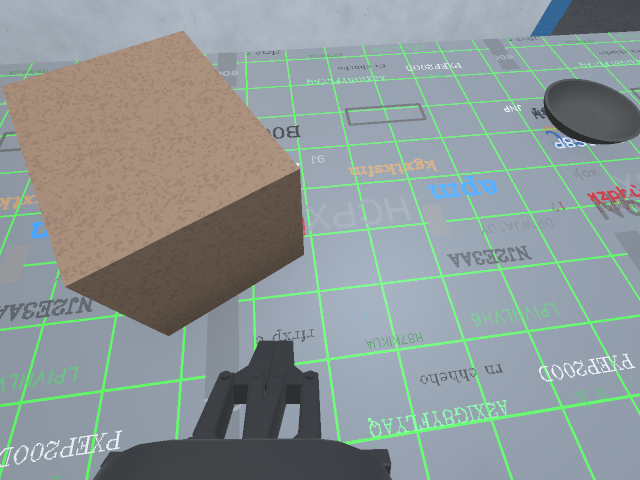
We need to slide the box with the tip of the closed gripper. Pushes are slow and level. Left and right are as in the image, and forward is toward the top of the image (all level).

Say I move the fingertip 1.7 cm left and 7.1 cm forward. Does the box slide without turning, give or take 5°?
No.
